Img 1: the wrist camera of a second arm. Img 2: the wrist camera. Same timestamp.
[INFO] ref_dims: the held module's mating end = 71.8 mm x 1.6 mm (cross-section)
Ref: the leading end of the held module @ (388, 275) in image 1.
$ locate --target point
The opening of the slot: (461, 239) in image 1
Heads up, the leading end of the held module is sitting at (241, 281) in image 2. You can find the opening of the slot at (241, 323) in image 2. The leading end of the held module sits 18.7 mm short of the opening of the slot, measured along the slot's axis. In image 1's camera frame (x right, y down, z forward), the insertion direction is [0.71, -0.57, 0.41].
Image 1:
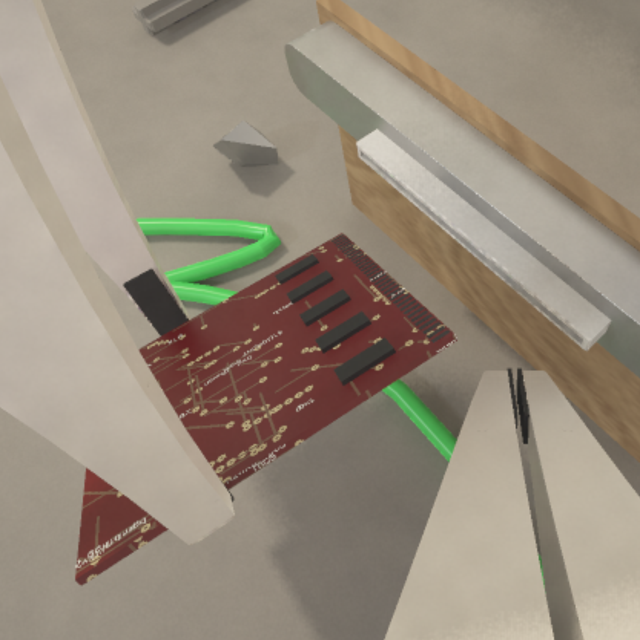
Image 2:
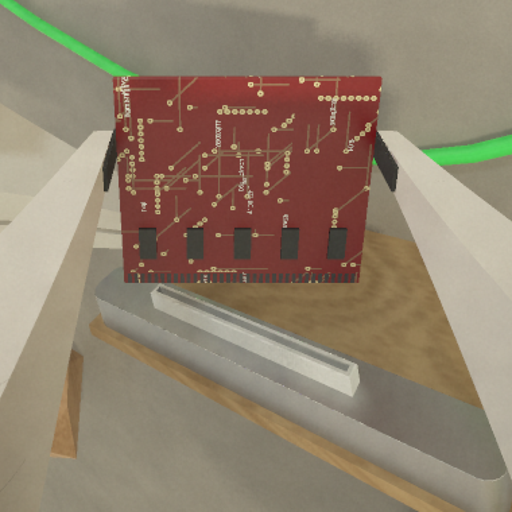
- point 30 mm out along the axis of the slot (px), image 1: (361, 319)
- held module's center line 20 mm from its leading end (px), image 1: (309, 323)
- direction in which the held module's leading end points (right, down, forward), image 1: [0.83, -0.50, 0.25]
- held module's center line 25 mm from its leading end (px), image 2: (243, 213)
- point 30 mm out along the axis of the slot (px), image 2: (224, 247)
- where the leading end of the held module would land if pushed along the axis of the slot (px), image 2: (251, 328)
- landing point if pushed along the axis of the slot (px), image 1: (449, 228)
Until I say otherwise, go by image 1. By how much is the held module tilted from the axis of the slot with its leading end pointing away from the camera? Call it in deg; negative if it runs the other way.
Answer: -9.3
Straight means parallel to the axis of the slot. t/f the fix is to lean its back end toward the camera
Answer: true
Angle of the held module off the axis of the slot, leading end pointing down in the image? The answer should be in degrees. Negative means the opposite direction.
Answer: 6.9
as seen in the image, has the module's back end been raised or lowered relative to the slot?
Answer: it's been raised.
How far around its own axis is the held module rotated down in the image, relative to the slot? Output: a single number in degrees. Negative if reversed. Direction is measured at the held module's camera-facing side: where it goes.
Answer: -36.2
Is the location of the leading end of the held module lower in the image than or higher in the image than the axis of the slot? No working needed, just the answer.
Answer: higher
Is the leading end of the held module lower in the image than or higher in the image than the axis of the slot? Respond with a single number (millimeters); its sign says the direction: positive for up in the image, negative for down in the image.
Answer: 3.9
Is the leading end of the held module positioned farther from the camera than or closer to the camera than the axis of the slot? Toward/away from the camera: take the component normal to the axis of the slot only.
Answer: farther
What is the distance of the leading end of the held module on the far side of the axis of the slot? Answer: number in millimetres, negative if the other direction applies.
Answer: 1.5
